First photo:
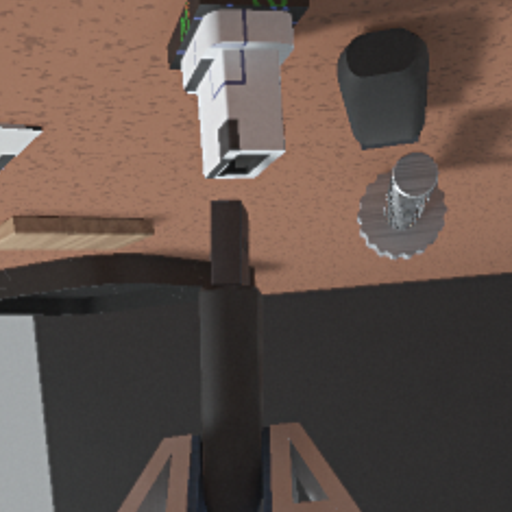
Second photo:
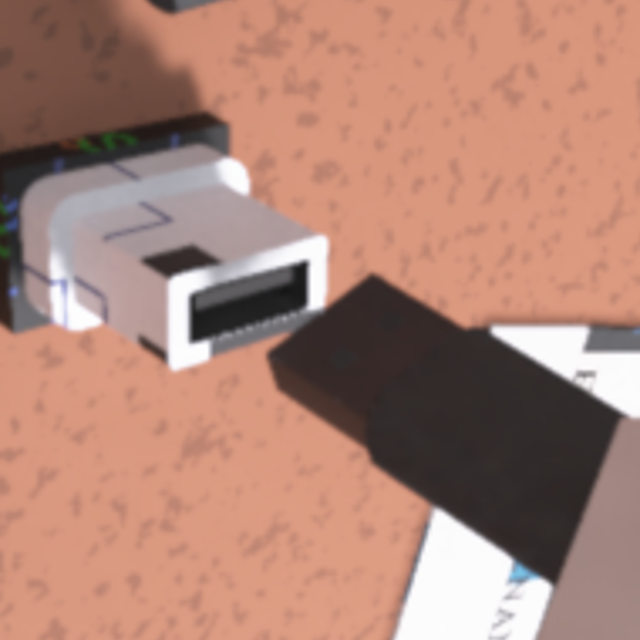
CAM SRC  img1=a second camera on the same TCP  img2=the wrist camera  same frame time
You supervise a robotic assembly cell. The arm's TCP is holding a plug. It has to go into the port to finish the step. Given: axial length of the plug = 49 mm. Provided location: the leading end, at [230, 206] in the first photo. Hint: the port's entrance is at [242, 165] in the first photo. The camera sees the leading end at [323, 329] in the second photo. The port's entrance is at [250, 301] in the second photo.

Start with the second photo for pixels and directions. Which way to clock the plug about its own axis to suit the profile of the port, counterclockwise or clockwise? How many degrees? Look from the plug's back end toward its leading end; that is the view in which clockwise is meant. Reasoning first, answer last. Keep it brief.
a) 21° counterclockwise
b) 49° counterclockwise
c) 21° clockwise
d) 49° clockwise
Across its leading end, its midline runs from [269, 371] to [376, 289]
Matched to the port, that would run from [266, 349] to [377, 310]
So it's rolled about 21° counterclockwise
=> c
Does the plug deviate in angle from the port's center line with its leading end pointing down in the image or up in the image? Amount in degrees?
up, 2°
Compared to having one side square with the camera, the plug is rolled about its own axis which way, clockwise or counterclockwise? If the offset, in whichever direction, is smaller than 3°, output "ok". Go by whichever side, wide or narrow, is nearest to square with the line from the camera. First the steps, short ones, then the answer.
Across its leading end, its midline runs from [269, 371] to [376, 289]
Square to the camera, that would run from [284, 391] to [363, 268]
So it's rolled about 30° clockwise
=> clockwise
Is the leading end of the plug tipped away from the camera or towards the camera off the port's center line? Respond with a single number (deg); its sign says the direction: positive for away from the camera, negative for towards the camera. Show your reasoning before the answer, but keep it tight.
Leading end at [323, 329]
20 mm back along its center line: [500, 441]
If it were straight, that would be at [496, 431]
The difference has a component of 8.9 px away from the camera
At about 7.6 px/mm, that's 8.9 / 7.6 = 1.2 mm
Its back end leans asin(1.2 / 20) = 3° that way, so its leading end points towards the camera
=> -3
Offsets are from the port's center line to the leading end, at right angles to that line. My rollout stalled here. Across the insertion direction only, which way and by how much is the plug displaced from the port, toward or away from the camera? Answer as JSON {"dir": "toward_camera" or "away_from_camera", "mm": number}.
{"dir": "away_from_camera", "mm": 3.6}
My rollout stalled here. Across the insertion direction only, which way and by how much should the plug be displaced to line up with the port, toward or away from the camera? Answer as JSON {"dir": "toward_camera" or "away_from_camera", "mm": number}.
{"dir": "toward_camera", "mm": 3.6}
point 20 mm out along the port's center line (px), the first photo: [253, 306]
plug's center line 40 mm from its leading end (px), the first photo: [234, 473]
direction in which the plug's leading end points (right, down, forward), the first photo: [-0.02, -0.99, -0.13]
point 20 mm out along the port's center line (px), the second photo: [418, 401]
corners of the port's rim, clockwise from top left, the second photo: [187, 292], [311, 256], [309, 309], [187, 347]
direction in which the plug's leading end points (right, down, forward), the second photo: [-0.76, -0.48, 0.43]
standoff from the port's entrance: 5.0 mm
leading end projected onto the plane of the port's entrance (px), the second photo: [284, 306]
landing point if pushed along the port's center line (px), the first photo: [227, 171]
